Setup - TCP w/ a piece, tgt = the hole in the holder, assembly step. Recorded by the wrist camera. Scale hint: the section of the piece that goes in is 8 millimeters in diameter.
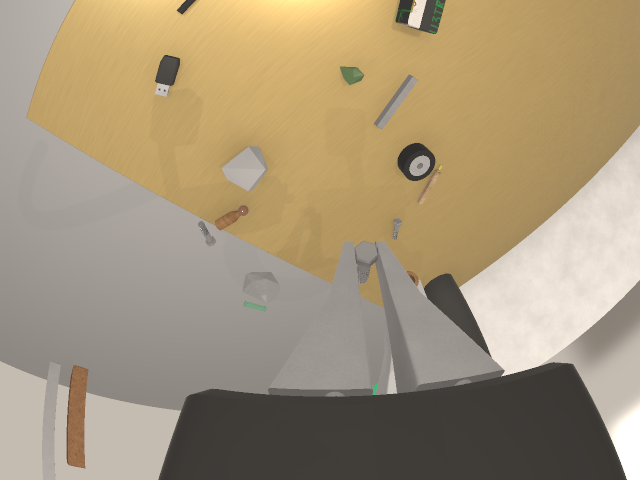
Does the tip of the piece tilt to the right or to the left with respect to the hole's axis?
right
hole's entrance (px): (409, 280)
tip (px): (362, 278)
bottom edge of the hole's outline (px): (410, 285)
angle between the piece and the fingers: 60°
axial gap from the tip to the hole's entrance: 3 mm
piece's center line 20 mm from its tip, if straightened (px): (367, 265)
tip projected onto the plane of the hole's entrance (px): (361, 279)
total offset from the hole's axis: 34 mm
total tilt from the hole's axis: 5°
